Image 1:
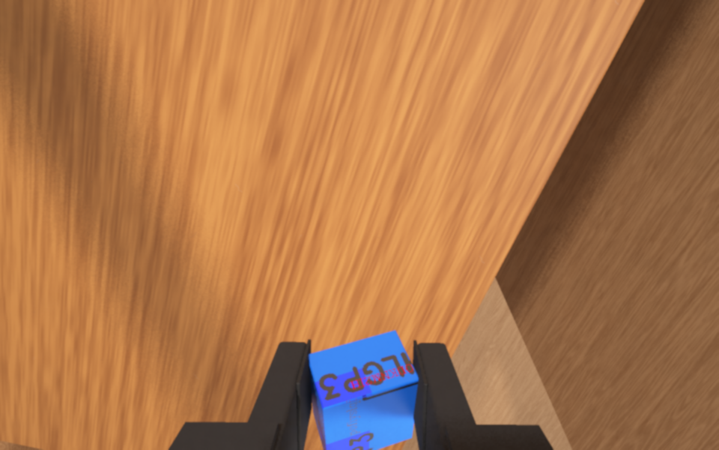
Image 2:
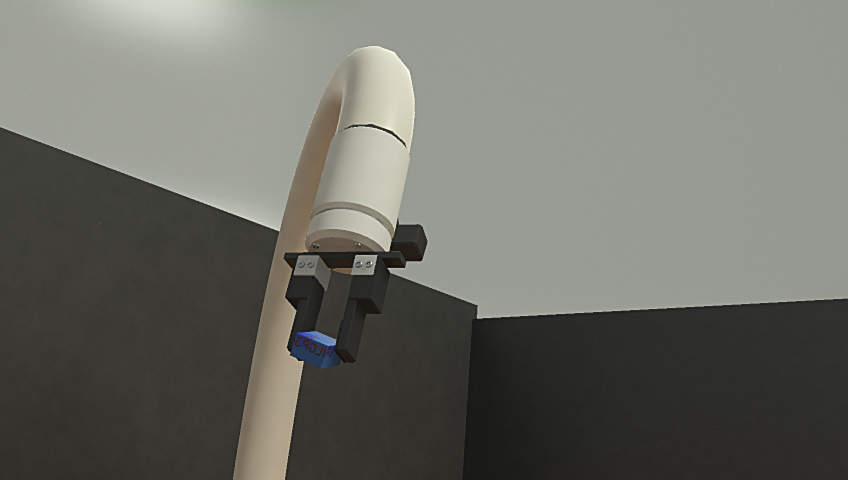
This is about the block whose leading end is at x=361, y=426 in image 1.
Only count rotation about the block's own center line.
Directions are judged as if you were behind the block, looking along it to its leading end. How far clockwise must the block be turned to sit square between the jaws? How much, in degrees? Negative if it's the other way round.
19.3

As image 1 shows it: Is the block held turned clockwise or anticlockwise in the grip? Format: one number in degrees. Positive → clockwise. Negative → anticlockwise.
-19.3

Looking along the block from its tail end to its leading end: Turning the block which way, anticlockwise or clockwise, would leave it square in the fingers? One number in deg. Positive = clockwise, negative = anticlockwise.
19.3
